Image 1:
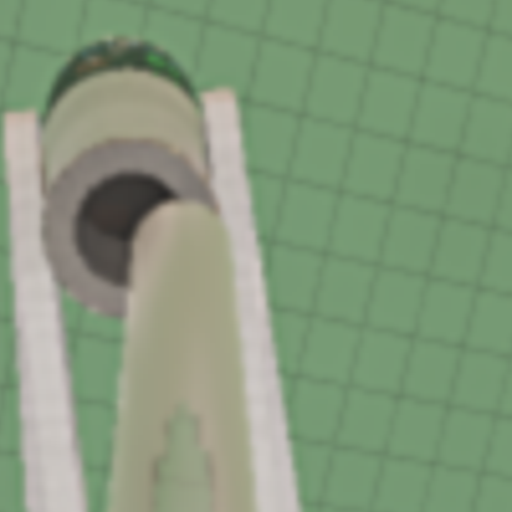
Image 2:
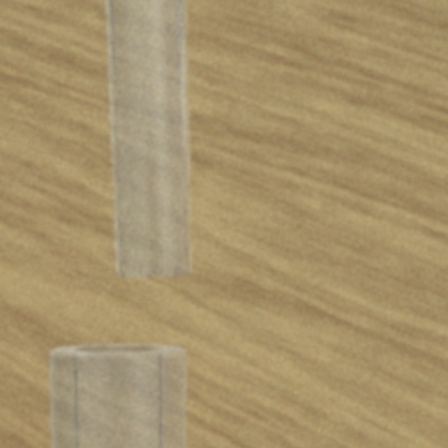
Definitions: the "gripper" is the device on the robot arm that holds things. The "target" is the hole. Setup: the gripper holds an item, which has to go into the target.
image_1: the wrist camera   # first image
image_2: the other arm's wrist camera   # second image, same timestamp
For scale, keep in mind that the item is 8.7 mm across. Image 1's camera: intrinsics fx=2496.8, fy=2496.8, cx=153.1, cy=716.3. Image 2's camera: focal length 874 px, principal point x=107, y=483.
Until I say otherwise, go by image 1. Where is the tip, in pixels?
x=183, y=251
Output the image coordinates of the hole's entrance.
x=131, y=230
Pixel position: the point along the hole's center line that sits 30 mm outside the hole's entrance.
x=136, y=283
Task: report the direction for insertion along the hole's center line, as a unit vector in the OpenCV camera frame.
[-0.02, -0.33, 0.95]
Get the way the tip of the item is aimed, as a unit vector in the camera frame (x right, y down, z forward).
[0.01, -0.37, 0.93]
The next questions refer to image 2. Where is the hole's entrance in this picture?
x=118, y=348
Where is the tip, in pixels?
x=154, y=275
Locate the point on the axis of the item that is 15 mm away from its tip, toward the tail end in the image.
x=150, y=138
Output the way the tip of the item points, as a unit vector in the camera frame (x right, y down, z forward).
[0.05, 0.96, 0.27]
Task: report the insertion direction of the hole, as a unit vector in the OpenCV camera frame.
[0.01, 0.97, 0.22]
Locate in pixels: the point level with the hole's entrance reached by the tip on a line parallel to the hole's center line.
x=154, y=349
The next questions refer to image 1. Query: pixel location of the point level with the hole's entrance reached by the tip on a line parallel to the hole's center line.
x=180, y=237
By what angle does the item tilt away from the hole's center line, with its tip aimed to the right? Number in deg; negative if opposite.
2
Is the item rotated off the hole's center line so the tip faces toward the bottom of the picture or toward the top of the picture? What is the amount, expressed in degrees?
3 deg up
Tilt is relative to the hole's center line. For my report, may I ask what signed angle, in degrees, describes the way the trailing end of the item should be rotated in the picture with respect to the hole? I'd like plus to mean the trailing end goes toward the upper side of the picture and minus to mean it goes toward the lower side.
+3°
